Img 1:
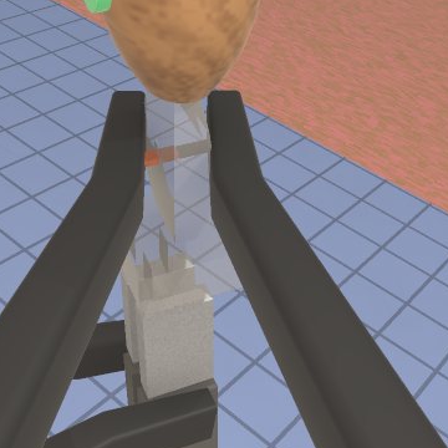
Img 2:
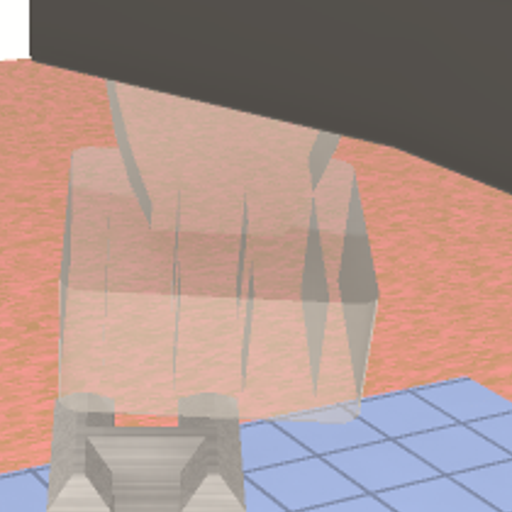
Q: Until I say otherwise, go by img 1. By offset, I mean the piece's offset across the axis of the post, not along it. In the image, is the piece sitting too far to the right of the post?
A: Yes
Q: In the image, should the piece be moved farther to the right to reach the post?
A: No
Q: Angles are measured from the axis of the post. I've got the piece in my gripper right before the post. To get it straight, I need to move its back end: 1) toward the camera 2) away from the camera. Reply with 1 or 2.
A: 2
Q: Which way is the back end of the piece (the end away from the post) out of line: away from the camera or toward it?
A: Toward it
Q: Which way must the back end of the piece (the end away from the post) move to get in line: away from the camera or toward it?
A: Away from the camera
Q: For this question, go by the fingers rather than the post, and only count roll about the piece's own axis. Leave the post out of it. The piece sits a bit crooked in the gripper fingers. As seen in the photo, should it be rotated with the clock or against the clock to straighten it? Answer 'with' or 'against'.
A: with
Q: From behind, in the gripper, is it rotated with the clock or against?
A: against
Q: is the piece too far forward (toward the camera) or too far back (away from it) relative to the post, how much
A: too far forward, 3.8 mm
